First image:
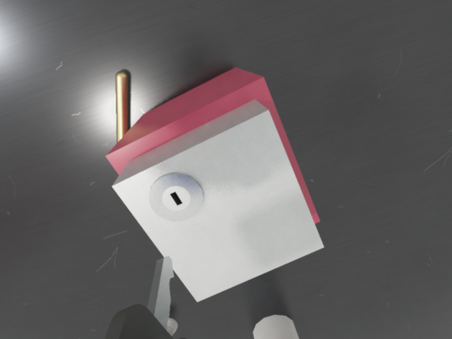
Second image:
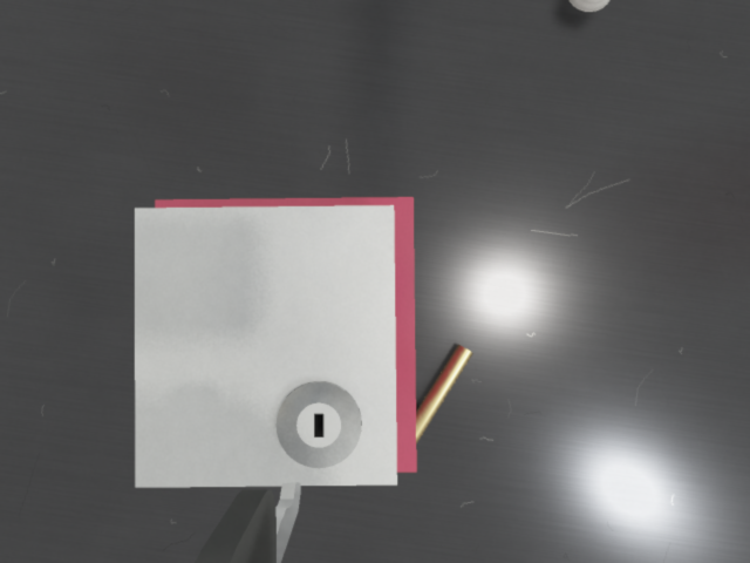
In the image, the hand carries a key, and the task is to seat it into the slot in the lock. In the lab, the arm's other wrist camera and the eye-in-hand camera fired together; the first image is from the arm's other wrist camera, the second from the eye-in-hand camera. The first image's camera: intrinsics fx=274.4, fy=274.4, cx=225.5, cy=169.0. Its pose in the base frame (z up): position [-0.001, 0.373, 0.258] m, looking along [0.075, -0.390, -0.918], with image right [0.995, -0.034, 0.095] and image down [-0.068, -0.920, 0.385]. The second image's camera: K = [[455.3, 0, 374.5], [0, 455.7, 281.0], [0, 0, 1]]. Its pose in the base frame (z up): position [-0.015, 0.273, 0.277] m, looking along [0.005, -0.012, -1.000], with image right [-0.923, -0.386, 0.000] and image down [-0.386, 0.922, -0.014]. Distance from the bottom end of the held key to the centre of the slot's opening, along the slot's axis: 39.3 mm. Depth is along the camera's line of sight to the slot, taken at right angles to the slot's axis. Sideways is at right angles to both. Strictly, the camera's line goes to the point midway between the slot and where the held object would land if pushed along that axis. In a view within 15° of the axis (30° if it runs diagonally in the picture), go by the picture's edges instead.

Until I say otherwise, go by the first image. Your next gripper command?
It's lined up and straight, so guide it straight in.
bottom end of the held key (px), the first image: (167, 259)
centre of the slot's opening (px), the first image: (176, 198)
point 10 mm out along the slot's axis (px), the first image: (174, 210)
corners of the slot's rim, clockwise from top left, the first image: (169, 194), (175, 191), (182, 203), (177, 205)
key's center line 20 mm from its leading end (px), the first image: (158, 315)
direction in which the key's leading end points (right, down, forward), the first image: [-0.09, -0.38, 0.92]
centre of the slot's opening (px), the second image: (318, 425)
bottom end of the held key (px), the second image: (294, 487)
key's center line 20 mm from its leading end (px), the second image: (270, 547)
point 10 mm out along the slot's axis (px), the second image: (314, 437)
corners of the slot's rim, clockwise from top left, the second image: (313, 413), (323, 413), (323, 437), (314, 437)
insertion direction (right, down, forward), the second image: [0.00, 0.01, 1.00]
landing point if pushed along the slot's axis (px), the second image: (319, 425)
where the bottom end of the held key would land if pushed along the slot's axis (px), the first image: (176, 198)
